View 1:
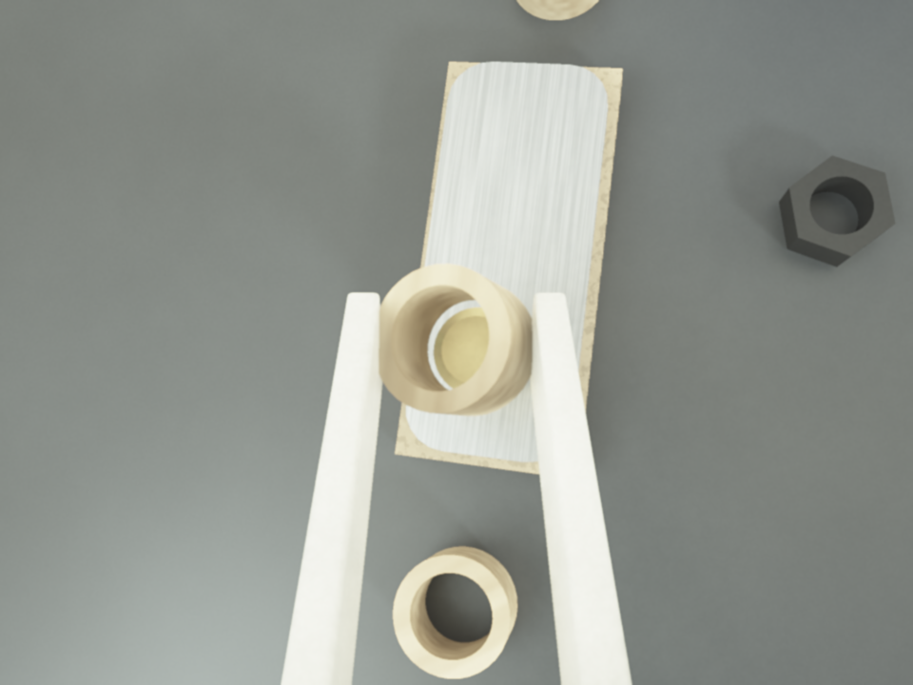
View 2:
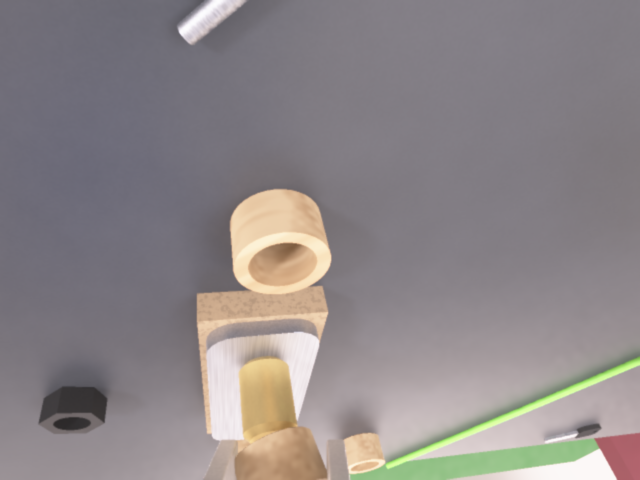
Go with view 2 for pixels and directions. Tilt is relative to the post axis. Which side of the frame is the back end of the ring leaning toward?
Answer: Right

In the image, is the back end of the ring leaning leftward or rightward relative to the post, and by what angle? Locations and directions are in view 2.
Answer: Rightward, 12°

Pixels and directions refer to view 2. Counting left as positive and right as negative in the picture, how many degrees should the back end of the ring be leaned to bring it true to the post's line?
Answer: 12°
